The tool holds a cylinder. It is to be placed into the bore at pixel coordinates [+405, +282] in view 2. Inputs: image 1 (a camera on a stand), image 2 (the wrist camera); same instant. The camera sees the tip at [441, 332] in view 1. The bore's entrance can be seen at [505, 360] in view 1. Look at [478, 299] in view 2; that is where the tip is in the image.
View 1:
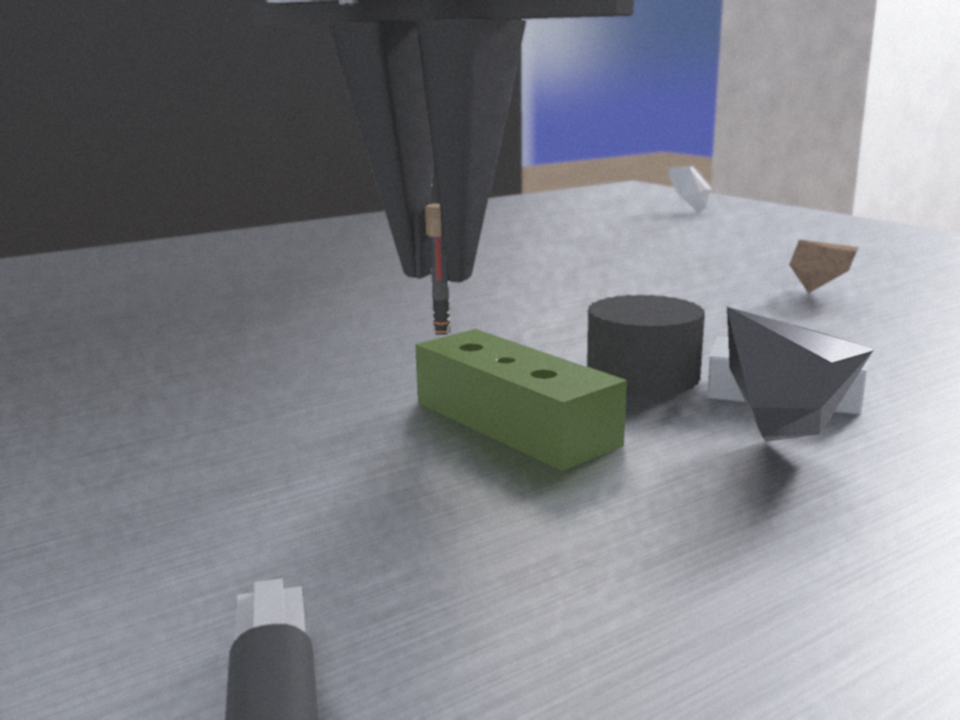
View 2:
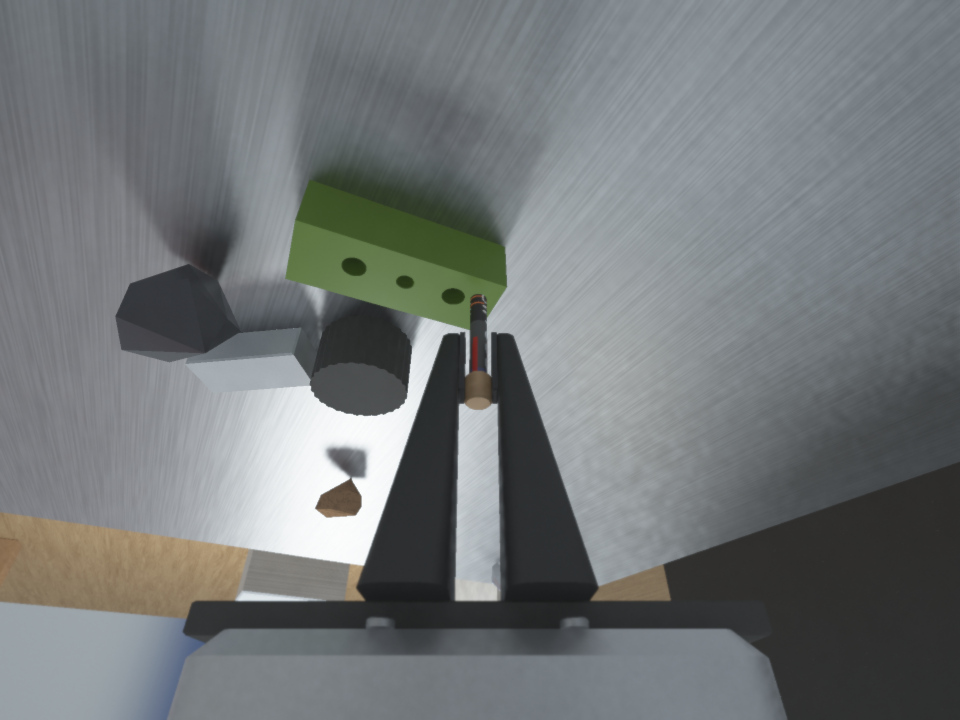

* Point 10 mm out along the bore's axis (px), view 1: [505, 326]
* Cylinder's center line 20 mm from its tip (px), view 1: [439, 267]
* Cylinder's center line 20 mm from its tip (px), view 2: [478, 350]
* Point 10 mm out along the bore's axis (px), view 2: [402, 305]
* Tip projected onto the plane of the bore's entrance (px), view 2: [478, 289]
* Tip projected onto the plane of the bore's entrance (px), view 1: [442, 346]

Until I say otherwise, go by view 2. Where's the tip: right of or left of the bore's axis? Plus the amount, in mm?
22.9 mm right

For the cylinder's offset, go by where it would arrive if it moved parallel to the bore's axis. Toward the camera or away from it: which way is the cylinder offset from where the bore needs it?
Away

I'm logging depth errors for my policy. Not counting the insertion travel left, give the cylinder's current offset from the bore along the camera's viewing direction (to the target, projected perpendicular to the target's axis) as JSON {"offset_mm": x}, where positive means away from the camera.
{"offset_mm": 0.6}

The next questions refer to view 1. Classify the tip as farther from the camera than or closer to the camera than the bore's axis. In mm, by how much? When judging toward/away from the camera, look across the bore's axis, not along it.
13.4 mm farther

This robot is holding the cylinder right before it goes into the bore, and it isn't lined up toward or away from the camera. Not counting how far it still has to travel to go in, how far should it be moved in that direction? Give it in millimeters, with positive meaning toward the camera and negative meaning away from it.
+13.4 mm

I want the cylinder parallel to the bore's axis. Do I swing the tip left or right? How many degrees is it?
0°
